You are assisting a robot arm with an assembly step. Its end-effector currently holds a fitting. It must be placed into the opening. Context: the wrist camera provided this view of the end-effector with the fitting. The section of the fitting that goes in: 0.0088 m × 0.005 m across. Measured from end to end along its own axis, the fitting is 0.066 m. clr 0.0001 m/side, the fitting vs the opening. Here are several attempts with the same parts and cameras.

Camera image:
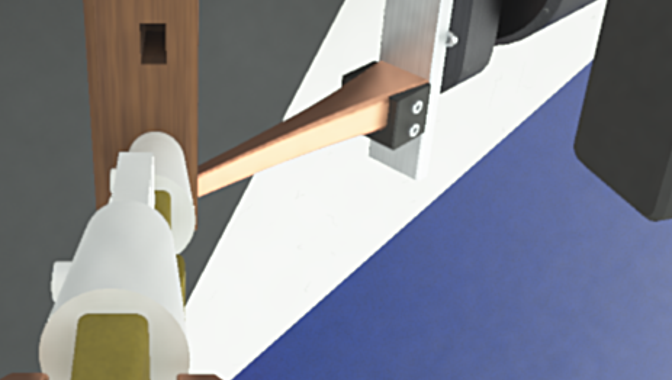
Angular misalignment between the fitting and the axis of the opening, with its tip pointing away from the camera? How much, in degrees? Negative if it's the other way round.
0
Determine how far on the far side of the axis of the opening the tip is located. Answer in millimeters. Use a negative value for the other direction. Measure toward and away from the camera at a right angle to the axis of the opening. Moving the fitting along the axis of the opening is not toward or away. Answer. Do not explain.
0
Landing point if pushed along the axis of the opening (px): [153, 44]
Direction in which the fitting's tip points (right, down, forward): [-0.01, -0.47, 0.88]

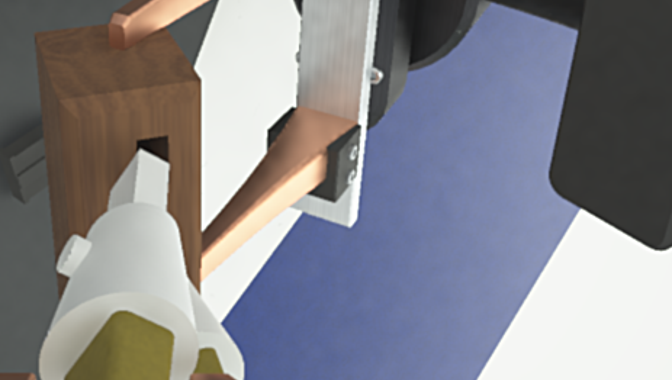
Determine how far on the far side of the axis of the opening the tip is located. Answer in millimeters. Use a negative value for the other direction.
-3
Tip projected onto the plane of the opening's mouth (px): [131, 157]
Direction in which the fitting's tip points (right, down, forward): [-0.01, -0.47, 0.88]

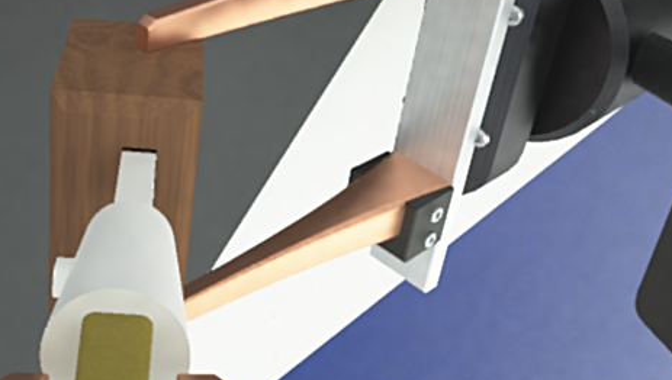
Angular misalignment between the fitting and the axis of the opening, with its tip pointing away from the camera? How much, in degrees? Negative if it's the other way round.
0
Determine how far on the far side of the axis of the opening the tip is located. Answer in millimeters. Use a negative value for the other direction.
0
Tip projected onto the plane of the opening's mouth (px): [138, 173]
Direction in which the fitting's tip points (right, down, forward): [-0.01, -0.47, 0.88]
